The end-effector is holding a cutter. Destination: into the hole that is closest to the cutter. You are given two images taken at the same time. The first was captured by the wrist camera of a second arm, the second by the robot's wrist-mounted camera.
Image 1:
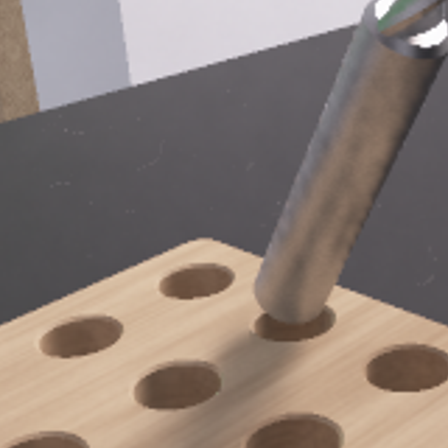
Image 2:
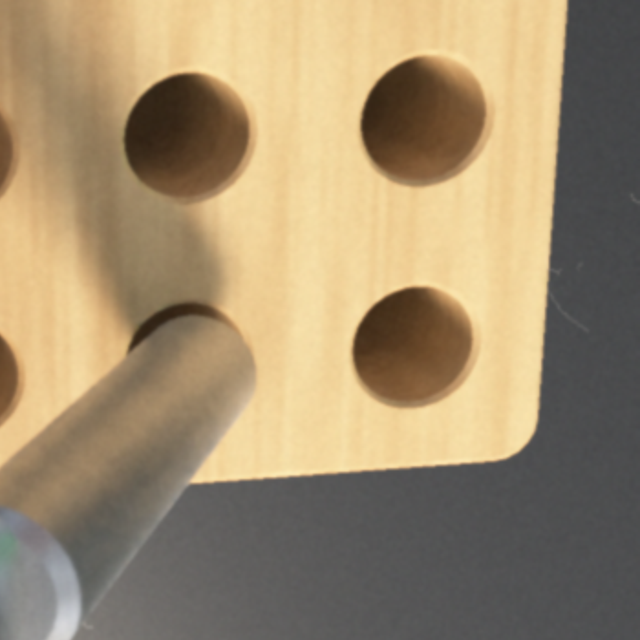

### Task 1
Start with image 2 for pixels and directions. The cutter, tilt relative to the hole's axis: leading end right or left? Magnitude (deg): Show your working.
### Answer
Leading end at [200, 368]
30 mm back along its center line: [86, 490]
If it were straight, that would be at [361, 526]
The difference has a component of 250.6 px left
At about 15.88 px/mm, that's 250.6 / 15.88 = 15.8 mm
Its tail end leans asin(15.8 / 30) = 32° that way, so its leading end points right
So: 32 degrees right
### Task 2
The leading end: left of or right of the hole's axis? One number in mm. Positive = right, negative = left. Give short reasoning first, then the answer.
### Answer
Leading end at [200, 368], hole at [187, 363]
Gap along the axis ≈ 3.6 mm
Pushed straight in, it lands at [186, 354]
Its miss has a component of 1.9 px left
Scale that way ≈ 11.75 px/mm
Offset = 1.9 / 11.75 = 0.2 mm
So: -0.2
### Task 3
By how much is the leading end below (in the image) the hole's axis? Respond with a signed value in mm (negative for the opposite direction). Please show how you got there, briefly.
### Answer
Leading end at [200, 368], hole at [187, 363]
Gap along the axis ≈ 3.6 mm
Pushed straight in, it lands at [186, 354]
Its miss has a component of 8.1 px up in the image
Scale that way ≈ 11.31 px/mm
Offset = 8.1 / 11.31 = 0.7 mm
So: -0.7
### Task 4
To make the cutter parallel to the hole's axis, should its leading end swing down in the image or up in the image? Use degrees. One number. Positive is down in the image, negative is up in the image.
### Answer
-1
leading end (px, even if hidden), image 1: [287, 297]
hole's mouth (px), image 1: [293, 320]
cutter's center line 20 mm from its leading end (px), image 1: [333, 195]
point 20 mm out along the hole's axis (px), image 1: [280, 176]
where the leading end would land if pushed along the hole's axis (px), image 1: [289, 322]
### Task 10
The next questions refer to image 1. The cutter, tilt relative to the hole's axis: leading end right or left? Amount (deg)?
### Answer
18 degrees left
